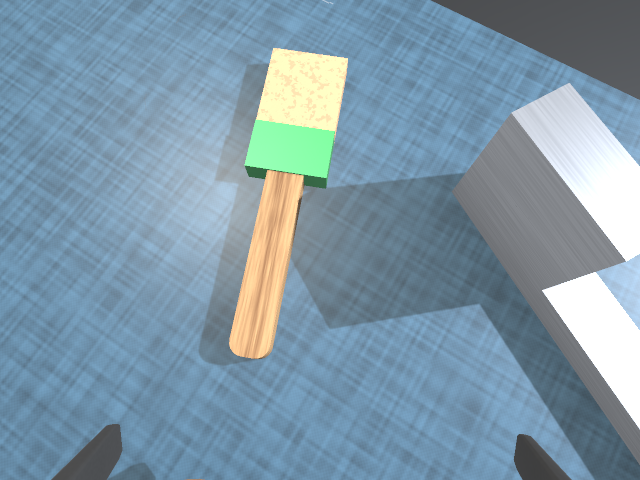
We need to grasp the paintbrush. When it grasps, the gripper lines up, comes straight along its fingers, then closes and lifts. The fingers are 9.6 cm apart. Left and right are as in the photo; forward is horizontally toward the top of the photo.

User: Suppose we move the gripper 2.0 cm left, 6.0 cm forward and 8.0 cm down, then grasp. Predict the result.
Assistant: It's held firmly, and lifts cleanly.

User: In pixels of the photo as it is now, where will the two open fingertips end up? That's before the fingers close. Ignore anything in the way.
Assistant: (173, 268) and (380, 273)
